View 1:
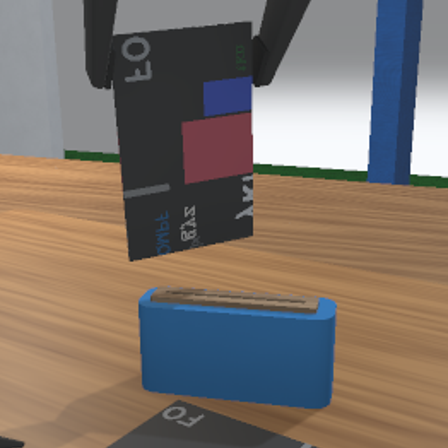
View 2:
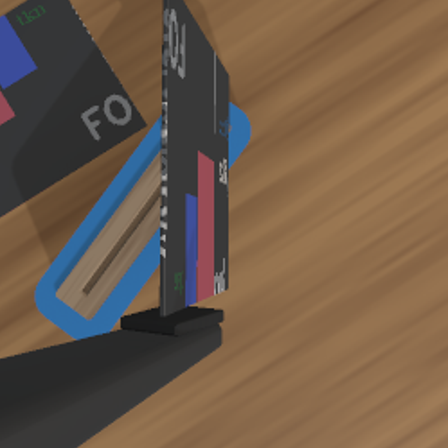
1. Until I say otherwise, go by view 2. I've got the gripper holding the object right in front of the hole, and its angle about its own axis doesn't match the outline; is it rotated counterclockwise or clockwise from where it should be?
It's rotated 36° counterclockwise from where it should be.
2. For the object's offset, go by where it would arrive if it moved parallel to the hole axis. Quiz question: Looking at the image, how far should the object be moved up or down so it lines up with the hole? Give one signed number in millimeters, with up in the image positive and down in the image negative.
-8.2 mm
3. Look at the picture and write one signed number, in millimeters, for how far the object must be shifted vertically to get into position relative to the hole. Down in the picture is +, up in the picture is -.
+8.2 mm
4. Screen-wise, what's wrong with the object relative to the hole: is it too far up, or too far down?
It's too far up on the screen.
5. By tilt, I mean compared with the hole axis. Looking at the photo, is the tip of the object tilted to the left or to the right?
To the right.
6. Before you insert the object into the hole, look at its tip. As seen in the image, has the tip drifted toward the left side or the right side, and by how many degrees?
The right side, 7 degrees
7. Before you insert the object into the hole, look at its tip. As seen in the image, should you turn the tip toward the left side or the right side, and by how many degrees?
The left side, 7 degrees
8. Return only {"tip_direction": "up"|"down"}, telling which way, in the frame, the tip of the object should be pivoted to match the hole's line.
{"tip_direction": "up"}
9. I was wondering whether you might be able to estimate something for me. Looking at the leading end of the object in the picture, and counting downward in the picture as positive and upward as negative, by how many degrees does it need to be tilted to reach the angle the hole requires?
-4°
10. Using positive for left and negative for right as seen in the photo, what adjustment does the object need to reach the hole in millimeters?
+22.4 mm
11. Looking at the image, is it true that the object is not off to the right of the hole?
No
